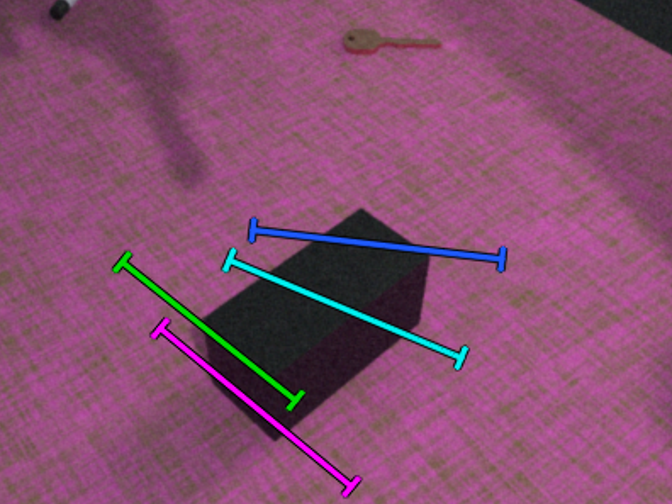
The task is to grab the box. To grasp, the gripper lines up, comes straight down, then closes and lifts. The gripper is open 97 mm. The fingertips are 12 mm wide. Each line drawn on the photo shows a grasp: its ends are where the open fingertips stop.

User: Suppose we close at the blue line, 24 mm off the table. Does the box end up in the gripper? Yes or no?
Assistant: No
